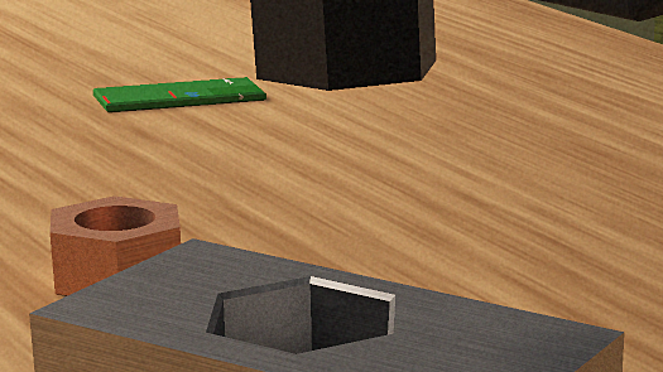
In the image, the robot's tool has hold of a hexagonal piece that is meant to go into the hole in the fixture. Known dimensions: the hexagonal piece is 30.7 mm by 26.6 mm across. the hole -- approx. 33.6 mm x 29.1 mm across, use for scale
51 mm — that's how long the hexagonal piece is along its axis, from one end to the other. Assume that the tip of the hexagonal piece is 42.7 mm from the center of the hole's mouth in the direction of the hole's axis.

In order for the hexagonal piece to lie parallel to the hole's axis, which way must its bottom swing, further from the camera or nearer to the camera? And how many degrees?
further, 2°

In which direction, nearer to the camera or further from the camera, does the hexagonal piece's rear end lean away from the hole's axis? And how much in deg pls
further, 2°

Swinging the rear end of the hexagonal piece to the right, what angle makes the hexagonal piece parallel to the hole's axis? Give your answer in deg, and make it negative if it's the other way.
+3

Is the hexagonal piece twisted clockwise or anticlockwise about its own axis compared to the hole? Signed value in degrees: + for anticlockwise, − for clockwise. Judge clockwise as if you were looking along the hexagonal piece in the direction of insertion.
-9

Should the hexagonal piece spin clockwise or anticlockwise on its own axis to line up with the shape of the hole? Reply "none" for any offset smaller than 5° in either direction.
anticlockwise

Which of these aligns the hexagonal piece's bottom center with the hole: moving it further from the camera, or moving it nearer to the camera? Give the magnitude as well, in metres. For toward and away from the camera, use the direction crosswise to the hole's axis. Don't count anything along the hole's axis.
nearer, 0.0004 m
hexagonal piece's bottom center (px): (348, 69)
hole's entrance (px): (303, 313)
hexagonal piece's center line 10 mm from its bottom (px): (344, 8)
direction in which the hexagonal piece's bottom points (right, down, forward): [0.00, 0.93, 0.37]
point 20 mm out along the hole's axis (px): (300, 202)
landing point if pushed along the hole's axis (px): (351, 311)
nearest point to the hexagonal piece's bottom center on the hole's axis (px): (297, 70)
